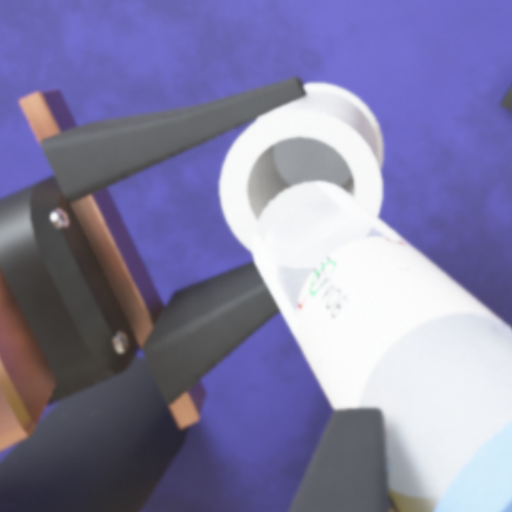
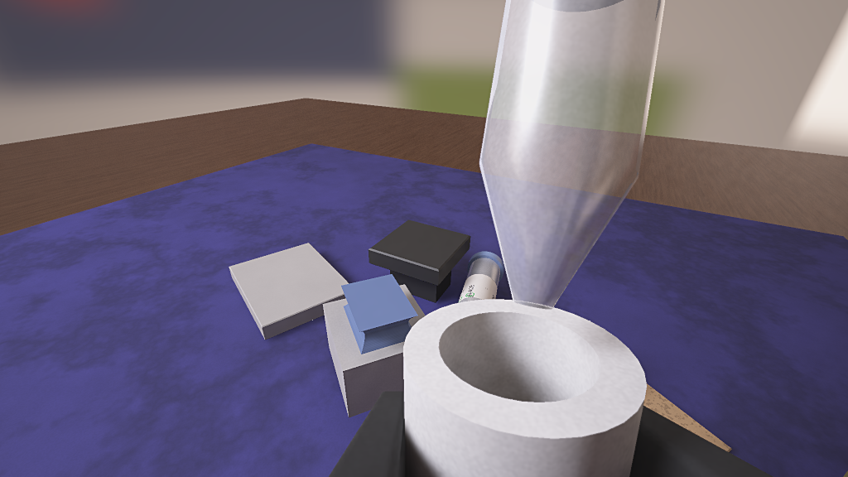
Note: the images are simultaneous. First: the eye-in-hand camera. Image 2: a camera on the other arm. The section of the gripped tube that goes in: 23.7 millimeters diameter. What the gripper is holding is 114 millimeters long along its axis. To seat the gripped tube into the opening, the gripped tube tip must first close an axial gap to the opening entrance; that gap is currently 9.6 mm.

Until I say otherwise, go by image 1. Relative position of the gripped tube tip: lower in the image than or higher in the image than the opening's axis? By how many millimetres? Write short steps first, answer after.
Tip at x=287, y=210, opening at x=301, y=190
Gap along the axis ≈ 9.6 mm
Pushed straight in, it lands at x=291, y=199
Its miss has a component of 9.5 px down in the image
Scale that way ≈ 4.03 px/mm
Offset = 9.5 / 4.03 = 2.4 mm
=> 2.4 mm lower
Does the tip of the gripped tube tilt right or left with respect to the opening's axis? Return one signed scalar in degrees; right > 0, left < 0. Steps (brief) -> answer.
Tip at x=287, y=210
50 mm back along its center line: x=356, y=294
If it were straight, that would be at x=252, y=290
The difference has a component of 102.7 px right
At about 6.1 px/mm, that's 102.7 / 6.1 = 16.8 mm
Its rear end leans asin(16.8 / 50) = 20° that way, so its tip points left
=> -20
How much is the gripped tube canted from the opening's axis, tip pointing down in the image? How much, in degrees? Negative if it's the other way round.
-2
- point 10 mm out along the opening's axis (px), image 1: x=297, y=200
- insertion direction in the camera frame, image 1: [0.00, -0.11, 0.99]
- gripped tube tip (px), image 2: x=532, y=305
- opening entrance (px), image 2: x=515, y=347
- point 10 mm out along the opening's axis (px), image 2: x=519, y=294
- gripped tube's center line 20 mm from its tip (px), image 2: x=551, y=181
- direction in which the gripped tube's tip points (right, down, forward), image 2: [-0.17, 0.99, -0.03]
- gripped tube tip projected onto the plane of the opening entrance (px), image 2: x=527, y=358
